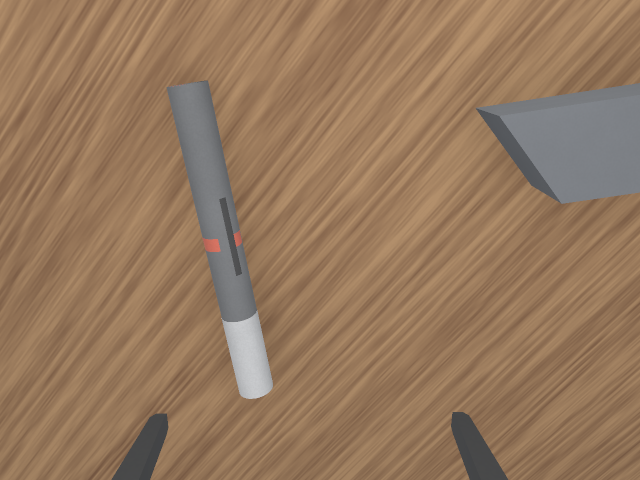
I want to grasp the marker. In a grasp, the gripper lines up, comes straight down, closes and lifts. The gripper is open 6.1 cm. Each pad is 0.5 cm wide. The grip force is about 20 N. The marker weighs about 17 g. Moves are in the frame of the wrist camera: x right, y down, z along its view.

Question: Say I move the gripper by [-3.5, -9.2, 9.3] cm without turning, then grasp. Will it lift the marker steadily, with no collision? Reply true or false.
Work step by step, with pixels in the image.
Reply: Open fingertips: [146, 102] and [302, 103]
Their height above the table: 0.8 cm
Way in: clear.
The fingers overlap it by 0.8 cm from their tips.
Width at the pads: 1.5 cm
Once gripped, the pads press on it head-on.
Weight: about 17 g
Center of mass: [225, 252], 6.3 cm horizontally from the middle of where it's gripped
The pads can hold that.
Answer: true

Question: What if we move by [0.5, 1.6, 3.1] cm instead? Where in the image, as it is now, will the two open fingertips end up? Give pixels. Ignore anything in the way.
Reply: [220, 440] and [443, 439]

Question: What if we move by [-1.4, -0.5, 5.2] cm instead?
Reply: [169, 346] and [364, 345]

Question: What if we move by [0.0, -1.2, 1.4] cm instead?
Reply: [184, 351] and [437, 351]

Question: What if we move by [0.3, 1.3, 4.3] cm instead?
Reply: [219, 414] and [425, 413]

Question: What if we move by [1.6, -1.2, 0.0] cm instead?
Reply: [241, 362] and [525, 361]

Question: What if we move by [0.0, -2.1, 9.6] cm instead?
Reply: [237, 284] and [391, 284]
